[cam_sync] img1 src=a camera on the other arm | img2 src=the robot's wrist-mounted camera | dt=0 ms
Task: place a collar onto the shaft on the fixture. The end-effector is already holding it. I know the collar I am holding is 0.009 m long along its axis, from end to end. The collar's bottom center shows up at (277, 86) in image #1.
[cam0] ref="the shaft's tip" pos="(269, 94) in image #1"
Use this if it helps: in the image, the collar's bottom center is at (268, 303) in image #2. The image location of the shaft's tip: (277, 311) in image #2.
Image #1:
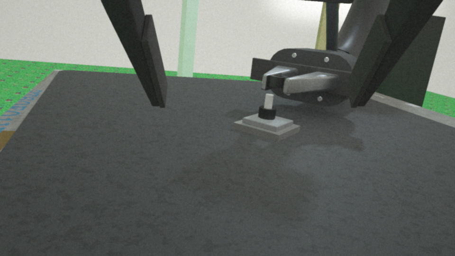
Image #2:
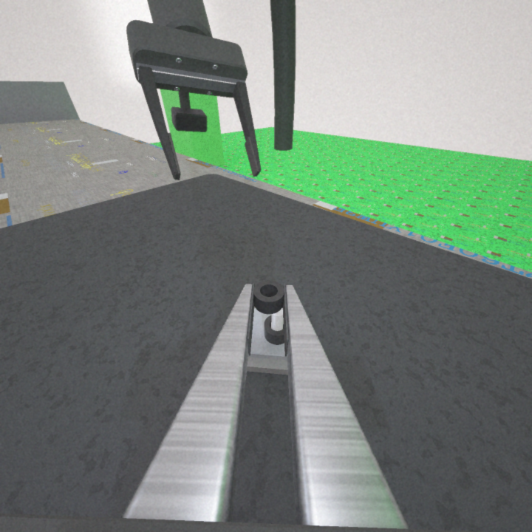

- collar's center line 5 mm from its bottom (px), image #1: (277, 80)
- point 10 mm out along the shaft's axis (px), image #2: (278, 298)
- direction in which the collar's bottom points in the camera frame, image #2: [-0.01, 0.78, 0.62]
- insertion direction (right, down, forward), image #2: [0.00, 0.78, 0.62]
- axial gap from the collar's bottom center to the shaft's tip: 7.6 mm
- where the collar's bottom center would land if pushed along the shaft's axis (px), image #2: (268, 312)
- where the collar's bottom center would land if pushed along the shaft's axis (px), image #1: (275, 95)
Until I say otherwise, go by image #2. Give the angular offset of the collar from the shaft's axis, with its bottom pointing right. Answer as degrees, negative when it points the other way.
-0.6
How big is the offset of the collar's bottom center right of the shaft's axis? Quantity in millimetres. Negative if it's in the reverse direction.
-4.9
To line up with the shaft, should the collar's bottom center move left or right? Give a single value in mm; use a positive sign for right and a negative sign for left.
4.9
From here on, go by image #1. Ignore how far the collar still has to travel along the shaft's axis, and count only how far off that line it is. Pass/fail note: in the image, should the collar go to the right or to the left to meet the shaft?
To the left
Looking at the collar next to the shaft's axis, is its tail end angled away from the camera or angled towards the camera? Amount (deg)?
away, 0.2°
